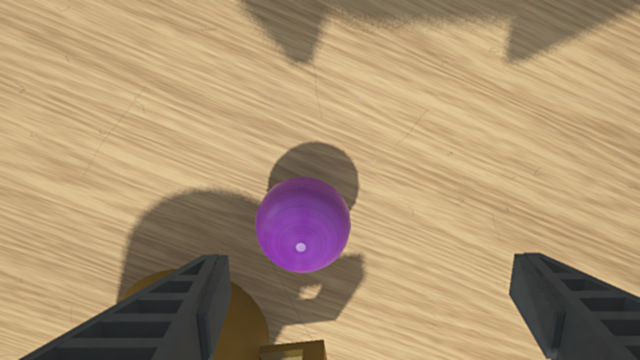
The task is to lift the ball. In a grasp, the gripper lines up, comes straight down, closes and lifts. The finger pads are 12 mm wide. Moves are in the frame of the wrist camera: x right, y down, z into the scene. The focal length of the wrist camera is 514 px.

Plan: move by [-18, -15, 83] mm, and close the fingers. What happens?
It's held firmly, and lifts cleanly.

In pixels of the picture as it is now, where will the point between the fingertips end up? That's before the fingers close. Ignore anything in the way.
[306, 199]
